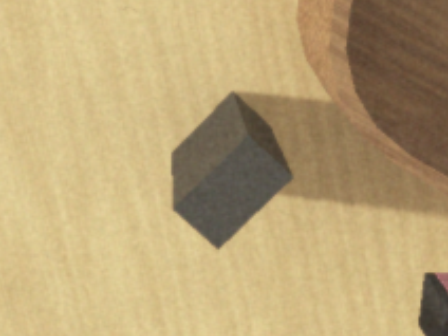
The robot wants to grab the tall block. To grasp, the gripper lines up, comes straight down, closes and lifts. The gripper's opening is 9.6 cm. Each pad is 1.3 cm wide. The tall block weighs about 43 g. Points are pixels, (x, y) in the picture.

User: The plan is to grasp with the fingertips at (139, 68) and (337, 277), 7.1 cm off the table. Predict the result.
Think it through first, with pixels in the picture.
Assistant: Way in: clear.
Between the pads: nothing. They close 0.7 cm short of it.
Answer: The fingers miss it, and close on air.
